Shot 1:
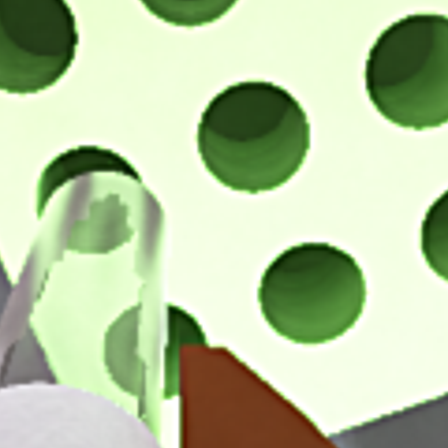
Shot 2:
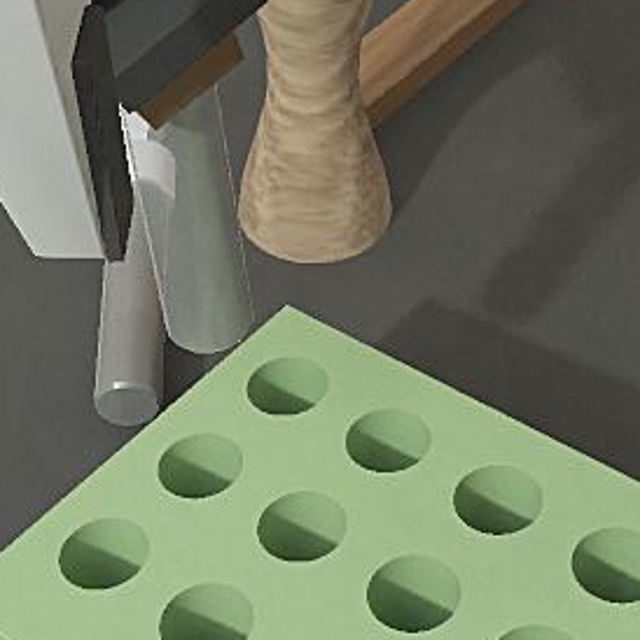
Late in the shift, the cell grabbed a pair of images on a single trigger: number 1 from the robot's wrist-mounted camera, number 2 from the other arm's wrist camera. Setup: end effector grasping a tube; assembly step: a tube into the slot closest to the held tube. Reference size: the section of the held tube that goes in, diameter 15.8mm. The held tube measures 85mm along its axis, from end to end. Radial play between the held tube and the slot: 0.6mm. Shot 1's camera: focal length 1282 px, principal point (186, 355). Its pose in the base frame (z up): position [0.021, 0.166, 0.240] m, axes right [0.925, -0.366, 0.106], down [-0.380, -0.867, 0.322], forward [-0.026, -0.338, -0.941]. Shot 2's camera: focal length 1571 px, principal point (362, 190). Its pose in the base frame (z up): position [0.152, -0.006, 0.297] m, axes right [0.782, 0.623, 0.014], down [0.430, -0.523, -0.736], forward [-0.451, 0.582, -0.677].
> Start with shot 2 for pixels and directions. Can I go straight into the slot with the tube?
Not yet. Shift the tube 7.0 mm to the left and 2.7 mm away from the viewer. Then slide it straight in.
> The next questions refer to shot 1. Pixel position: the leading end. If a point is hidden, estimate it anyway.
(105, 233)
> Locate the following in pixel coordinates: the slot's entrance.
(90, 200)
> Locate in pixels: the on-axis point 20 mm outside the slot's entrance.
(80, 237)
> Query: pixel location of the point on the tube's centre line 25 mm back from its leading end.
(91, 299)
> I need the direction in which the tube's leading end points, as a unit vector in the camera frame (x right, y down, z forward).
[0.00, -0.36, 0.93]
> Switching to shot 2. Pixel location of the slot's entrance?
(200, 465)
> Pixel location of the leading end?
(211, 325)
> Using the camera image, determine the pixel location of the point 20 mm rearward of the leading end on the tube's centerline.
(195, 241)
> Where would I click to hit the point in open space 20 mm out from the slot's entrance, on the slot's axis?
(185, 394)
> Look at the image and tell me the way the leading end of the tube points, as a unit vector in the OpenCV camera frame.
[0.07, 0.78, 0.62]
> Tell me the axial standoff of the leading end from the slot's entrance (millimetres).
38.5
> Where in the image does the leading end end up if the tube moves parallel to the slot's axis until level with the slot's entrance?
(237, 467)
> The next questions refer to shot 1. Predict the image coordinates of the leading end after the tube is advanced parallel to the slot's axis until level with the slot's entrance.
(120, 162)
